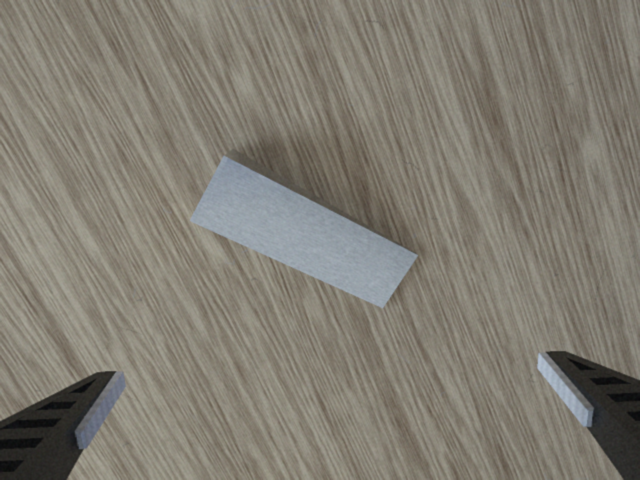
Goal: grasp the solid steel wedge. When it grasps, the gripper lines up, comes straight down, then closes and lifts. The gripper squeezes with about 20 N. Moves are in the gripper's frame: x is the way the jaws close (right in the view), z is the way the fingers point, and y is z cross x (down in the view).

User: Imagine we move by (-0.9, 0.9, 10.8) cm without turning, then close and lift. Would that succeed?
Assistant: No.

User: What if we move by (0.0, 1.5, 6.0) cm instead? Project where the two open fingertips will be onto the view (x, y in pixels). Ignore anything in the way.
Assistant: (186, 327) and (469, 314)
